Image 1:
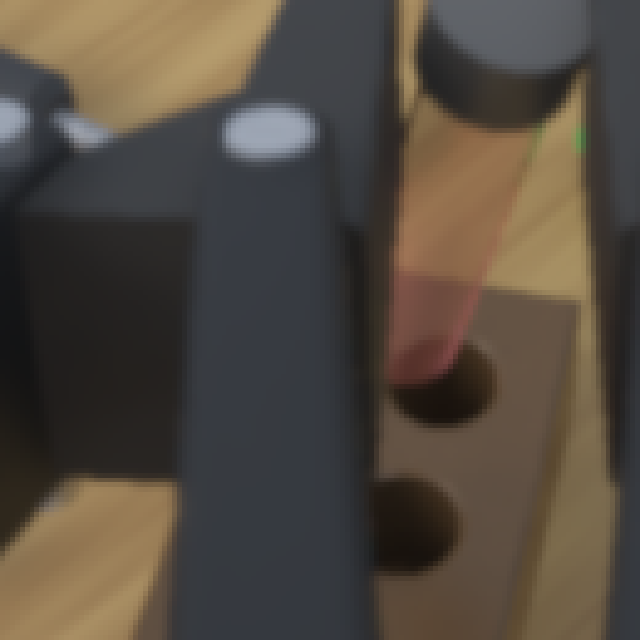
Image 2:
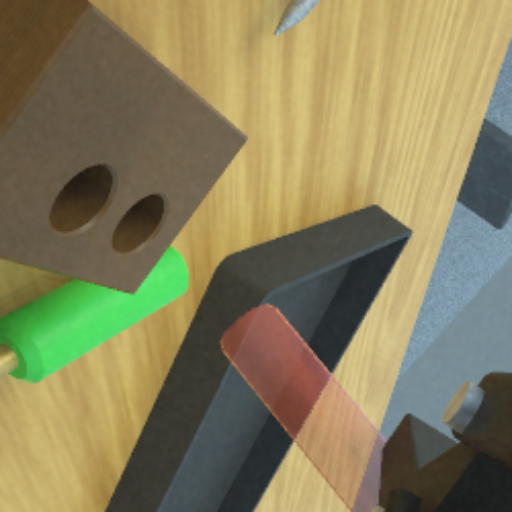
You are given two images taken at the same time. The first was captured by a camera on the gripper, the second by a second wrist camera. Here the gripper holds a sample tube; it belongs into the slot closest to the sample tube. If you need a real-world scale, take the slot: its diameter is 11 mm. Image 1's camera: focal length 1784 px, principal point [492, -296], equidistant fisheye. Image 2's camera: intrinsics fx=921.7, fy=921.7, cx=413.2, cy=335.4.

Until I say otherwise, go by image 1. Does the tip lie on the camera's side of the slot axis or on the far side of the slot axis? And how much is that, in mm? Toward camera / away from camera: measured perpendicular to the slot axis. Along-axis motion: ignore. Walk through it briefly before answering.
Image 1: tip at [399, 339], slot at [402, 523]
Image 2: tip at [246, 325], slot at [84, 201]
Let g be the gap along the axis, d the offset away from image 1's camera, and s the offset to the right in image 1
s ≈ 1.0 mm
In image 1 it looks 15.4 mm out along the axis: 0.45 g + 0.89 d - 0.01 s = 15.4
In image 2 it looks 25.8 mm out along the axis: 0.86 g + 0.46 d + 0.23 s = 25.8
Solving: g = 28.1 mm, d = 3.1 mm
Final answer: 3.1 mm to the far side
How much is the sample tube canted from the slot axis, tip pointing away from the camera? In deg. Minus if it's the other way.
4
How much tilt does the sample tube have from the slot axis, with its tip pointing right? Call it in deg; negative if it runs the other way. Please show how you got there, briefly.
Tip at [399, 339]
30 mm back along its center line: [470, 133]
If it were straight, that would be at [382, 111]
The difference has a component of 85.9 px right
At about 14.26 px/mm, that's 85.9 / 14.26 = 6.0 mm
Its back end leans asin(6.0 / 30) = 12° that way, so its tip points left
Final answer: -12
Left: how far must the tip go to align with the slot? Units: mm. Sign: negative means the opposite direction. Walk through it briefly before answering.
Tip at [399, 339], slot at [402, 523]
Gap along the axis ≈ 28.2 mm
Pushed straight in, it lands at [411, 494]
Its miss has a component of 11.1 px right
Scale that way ≈ 10.57 px/mm
Offset = 11.1 / 10.57 = 1.1 mm
Final answer: 1.1
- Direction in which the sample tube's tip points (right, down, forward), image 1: [-0.21, 0.75, 0.63]
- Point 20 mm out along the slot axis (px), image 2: [191, 286]
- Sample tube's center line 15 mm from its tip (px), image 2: [314, 409]
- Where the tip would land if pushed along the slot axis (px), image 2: [96, 206]
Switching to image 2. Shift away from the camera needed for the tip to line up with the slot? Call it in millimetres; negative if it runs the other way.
-3.2
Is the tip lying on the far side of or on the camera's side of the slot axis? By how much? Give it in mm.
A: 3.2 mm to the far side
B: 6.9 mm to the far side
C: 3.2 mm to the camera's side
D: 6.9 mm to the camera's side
A
